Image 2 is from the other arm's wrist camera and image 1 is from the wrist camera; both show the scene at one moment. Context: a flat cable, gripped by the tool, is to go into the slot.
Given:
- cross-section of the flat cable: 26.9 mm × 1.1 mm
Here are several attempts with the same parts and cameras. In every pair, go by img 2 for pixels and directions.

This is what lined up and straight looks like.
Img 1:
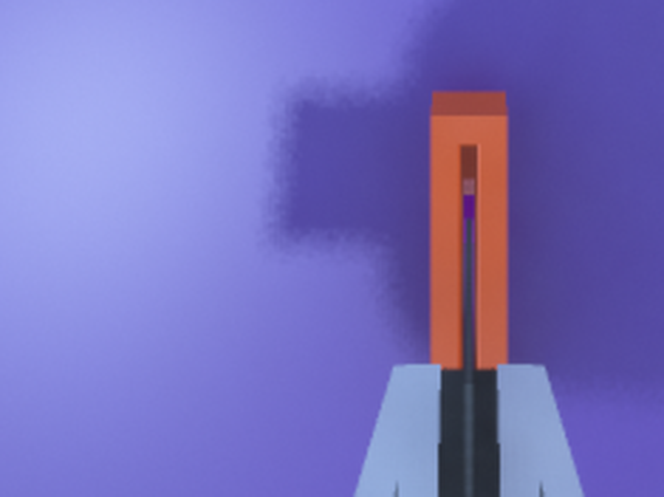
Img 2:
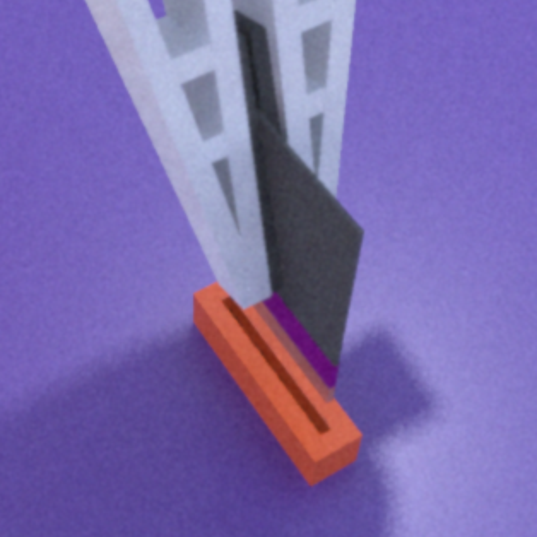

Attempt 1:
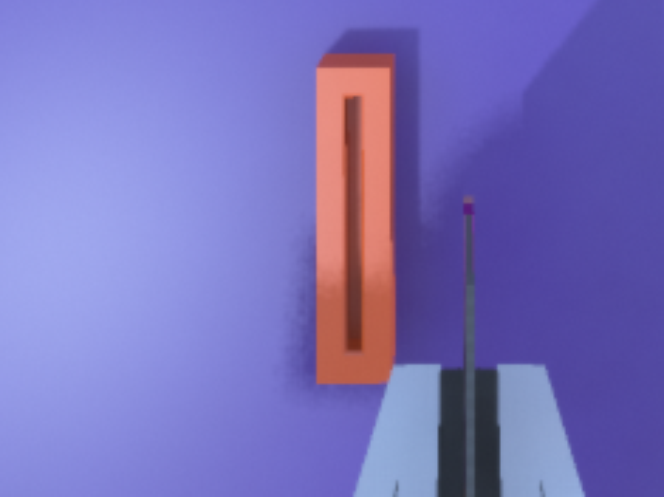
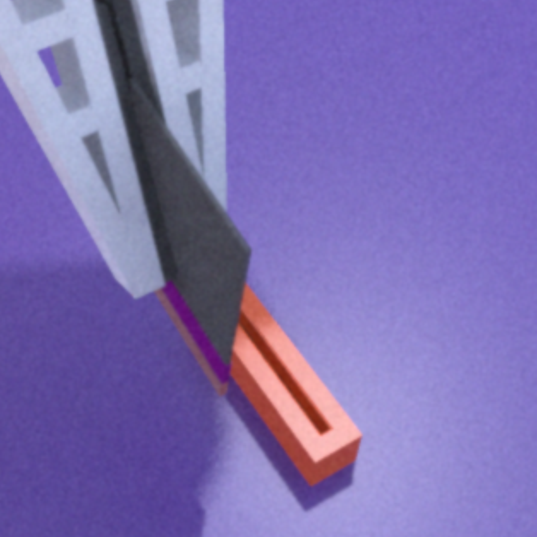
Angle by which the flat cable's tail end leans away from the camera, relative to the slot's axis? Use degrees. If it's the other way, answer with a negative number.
-5.7

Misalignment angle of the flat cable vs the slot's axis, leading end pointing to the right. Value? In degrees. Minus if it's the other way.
-3.5

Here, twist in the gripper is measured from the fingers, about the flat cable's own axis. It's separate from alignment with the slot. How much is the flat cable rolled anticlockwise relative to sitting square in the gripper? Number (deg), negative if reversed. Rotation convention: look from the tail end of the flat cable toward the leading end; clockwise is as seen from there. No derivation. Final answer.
0.0

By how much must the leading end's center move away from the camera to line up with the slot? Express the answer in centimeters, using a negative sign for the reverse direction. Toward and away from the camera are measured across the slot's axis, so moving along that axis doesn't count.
0.08

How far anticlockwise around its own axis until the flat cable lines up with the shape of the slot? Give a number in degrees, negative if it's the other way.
0.8

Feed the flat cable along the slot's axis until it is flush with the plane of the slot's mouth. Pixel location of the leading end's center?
(176, 362)

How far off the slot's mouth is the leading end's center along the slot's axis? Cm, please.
1.21 cm

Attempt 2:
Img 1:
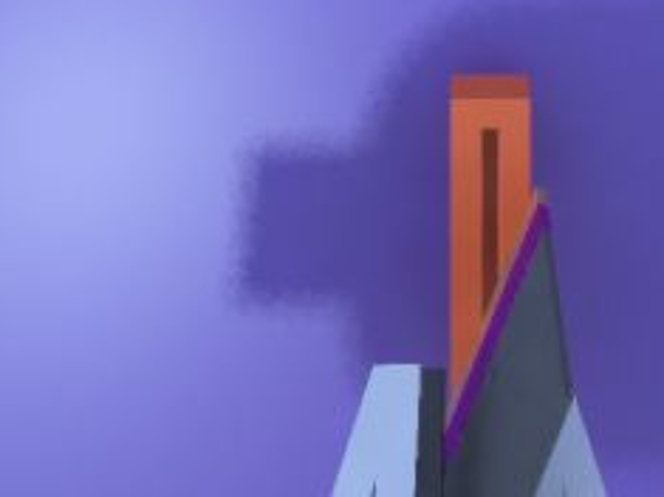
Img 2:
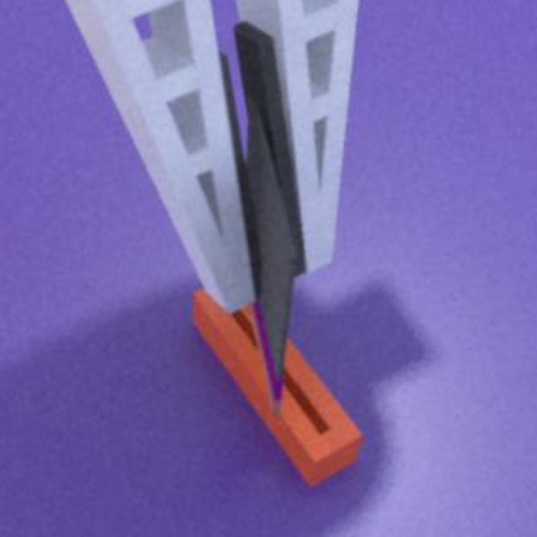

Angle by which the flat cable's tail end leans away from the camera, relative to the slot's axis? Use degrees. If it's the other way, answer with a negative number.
0.0

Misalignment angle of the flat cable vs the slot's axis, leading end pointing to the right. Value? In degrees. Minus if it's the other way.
0.0

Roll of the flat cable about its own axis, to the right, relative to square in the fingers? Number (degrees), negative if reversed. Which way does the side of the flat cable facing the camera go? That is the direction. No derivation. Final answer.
-21.8

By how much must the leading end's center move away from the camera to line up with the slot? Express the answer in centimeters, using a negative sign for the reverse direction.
-0.31

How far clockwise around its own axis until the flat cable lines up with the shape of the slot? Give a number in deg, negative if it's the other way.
-21.8

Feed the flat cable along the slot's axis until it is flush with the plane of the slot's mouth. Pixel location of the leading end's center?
(258, 342)

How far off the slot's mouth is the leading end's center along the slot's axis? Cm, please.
0.15 cm
